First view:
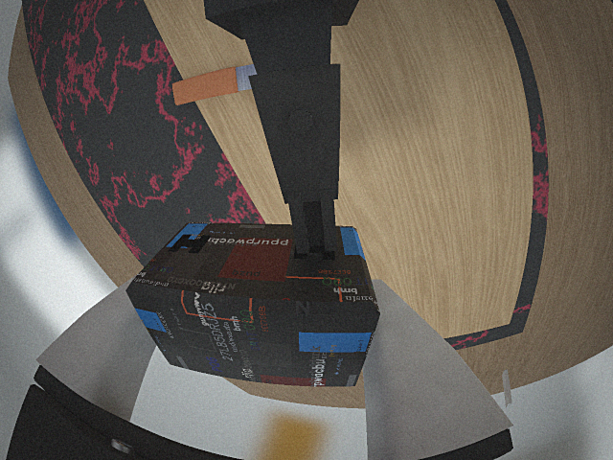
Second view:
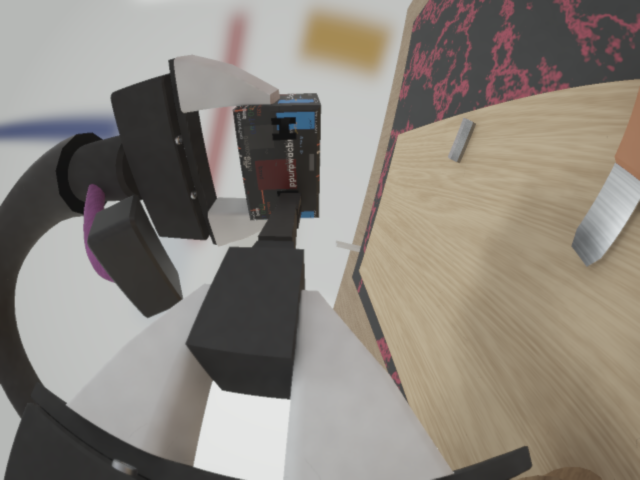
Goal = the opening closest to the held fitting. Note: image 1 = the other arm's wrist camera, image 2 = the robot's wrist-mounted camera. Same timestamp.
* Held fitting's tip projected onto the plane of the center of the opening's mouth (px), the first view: [317, 245]
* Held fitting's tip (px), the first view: [317, 241]
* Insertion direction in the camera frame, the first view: [-0.01, 0.89, 0.46]
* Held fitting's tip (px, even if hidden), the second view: [291, 201]
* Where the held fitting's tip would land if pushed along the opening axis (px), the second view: [291, 200]
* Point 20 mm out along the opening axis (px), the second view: [286, 224]
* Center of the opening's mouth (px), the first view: [314, 248]

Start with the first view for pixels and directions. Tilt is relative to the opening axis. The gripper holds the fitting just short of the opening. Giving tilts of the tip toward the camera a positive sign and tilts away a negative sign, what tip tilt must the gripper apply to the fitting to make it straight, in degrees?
+6°

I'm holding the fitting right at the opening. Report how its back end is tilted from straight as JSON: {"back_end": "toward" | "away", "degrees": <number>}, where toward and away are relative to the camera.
{"back_end": "toward", "degrees": 6}

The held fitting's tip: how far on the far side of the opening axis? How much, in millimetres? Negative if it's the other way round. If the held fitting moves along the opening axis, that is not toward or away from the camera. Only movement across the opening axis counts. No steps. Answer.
+2
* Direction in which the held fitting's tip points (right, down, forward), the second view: [0.03, -0.58, 0.82]
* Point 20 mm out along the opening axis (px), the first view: [316, 175]

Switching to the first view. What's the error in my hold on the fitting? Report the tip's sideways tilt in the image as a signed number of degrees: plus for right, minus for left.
7°

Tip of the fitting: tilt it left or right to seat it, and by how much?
Left by 7°
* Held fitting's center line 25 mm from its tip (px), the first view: [306, 151]
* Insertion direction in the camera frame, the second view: [-0.07, -0.67, 0.74]

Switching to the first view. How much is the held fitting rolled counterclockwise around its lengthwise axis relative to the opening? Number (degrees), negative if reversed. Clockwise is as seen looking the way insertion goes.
0
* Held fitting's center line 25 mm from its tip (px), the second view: [284, 228]
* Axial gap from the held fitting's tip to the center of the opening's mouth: 1 mm
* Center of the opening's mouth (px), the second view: [288, 199]

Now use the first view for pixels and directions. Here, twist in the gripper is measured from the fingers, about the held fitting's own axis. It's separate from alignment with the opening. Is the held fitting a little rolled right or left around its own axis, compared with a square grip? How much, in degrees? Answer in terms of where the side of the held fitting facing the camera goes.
0°
